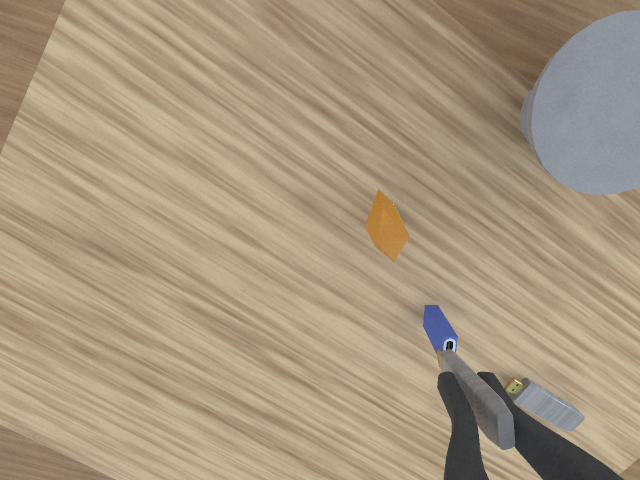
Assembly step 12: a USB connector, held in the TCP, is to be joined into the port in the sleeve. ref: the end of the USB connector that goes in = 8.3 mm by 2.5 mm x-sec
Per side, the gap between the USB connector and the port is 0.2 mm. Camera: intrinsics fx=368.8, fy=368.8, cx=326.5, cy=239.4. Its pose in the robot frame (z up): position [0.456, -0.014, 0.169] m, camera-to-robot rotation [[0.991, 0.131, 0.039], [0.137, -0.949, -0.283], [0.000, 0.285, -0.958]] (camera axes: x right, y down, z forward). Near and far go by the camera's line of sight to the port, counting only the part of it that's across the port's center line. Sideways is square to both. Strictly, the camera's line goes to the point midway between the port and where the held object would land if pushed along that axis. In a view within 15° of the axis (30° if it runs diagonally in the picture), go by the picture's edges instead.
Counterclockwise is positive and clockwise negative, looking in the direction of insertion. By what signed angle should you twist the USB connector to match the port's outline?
-8°
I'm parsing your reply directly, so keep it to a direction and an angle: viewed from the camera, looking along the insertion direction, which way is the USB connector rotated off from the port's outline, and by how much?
counterclockwise 8°
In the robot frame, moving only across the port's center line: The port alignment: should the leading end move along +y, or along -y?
+y
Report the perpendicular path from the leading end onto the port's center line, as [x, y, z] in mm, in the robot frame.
[4.2, 2.8, 0.0]
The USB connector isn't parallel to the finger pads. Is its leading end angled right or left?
left
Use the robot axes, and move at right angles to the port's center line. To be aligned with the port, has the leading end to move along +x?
yes
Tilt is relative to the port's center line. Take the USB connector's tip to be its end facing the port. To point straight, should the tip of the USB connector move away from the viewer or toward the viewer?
toward
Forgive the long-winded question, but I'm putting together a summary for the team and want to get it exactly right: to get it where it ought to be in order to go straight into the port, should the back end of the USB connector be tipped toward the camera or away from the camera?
Away
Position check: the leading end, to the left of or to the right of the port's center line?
left
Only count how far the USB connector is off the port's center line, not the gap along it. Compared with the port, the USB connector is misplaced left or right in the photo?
Left
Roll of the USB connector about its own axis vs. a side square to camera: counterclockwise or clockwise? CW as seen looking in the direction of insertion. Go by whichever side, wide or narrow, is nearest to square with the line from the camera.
clockwise
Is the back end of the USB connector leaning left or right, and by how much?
Right, 10°
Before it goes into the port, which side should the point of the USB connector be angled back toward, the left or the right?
It should be angled back toward the right.
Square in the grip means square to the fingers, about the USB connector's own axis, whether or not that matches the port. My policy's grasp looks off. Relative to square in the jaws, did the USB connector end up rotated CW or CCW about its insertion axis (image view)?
CCW
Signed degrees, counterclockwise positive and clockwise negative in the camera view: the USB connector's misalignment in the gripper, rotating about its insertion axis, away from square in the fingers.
9°
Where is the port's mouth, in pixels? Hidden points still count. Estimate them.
(449, 349)
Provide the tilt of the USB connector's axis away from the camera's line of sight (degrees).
35°
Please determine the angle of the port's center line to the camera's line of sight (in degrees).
37°
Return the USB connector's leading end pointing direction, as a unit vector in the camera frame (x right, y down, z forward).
[-0.12, -0.15, 0.98]
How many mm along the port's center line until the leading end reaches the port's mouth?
3 mm
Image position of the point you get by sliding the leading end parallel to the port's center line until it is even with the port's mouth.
(438, 354)
